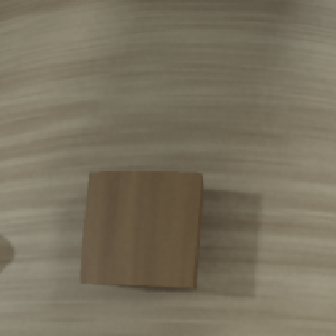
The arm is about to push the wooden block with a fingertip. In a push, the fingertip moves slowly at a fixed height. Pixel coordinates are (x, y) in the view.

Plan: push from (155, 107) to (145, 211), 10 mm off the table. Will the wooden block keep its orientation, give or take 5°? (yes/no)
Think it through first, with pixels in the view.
In the view, it goes mostly down.
The center of mass is at (144, 231).
The push's line passes through the center of mass.
Pushing down, through the center of mass, slides it with almost no turn.
Answer: yes
